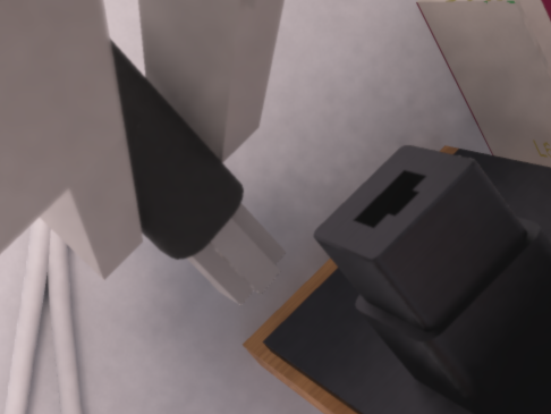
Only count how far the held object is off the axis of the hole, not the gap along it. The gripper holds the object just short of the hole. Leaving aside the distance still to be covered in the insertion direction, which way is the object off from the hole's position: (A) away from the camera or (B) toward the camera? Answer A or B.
A
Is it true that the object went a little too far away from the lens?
Yes
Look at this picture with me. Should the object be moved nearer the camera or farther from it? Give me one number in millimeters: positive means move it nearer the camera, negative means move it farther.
+5.2 mm
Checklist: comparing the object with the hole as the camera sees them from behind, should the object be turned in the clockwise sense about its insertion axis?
Yes
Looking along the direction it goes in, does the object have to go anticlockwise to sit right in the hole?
No
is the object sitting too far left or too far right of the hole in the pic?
too far left
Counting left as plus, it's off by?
24.9 mm
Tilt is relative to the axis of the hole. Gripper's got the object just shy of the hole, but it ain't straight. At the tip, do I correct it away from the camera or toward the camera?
Toward
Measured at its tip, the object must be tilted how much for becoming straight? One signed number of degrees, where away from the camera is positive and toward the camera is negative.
-12°
